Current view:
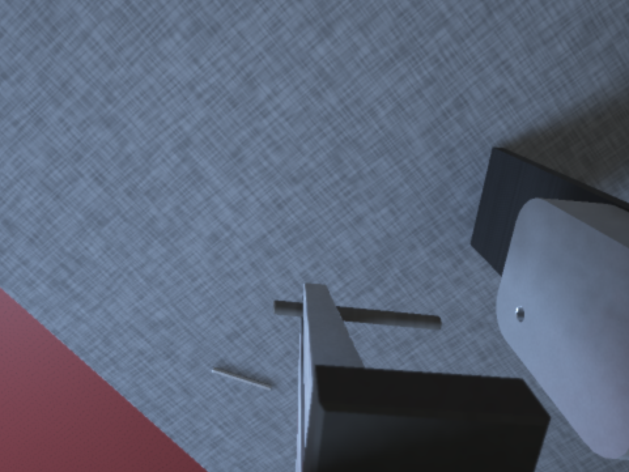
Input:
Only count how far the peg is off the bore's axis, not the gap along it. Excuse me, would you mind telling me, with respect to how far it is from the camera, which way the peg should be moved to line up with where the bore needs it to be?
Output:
Farther from the camera

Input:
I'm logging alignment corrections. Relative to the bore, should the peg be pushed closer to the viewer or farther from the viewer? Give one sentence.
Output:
It should be pushed farther from the viewer.

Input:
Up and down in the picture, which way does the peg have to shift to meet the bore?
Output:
Up
